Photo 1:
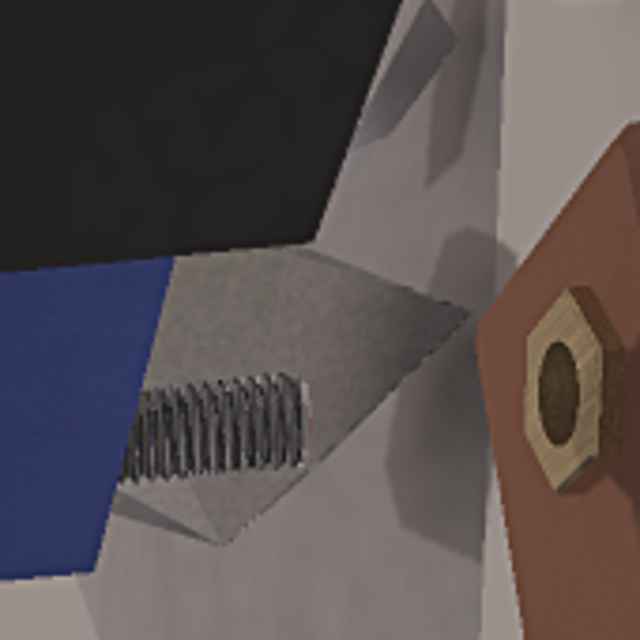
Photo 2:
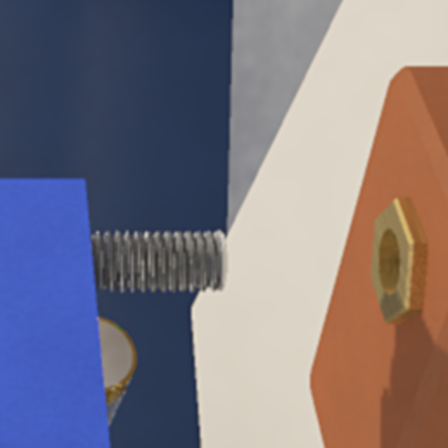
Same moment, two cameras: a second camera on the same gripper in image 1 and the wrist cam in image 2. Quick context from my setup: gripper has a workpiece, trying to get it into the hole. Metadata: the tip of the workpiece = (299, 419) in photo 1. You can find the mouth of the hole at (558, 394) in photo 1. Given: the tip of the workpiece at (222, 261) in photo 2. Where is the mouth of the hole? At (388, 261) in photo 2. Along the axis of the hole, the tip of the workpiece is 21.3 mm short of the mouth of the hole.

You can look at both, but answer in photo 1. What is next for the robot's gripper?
It's lined up and straight, so push it straight in.
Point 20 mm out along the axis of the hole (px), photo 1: (315, 418)
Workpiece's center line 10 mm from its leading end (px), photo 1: (177, 431)
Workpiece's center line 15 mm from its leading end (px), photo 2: (104, 261)
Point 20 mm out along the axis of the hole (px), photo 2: (232, 261)
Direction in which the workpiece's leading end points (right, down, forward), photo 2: [1.00, 0.00, 0.00]
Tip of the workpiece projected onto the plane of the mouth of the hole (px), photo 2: (388, 261)
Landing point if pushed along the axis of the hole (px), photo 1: (558, 394)
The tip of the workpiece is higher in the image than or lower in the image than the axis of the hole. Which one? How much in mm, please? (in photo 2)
0.0 mm
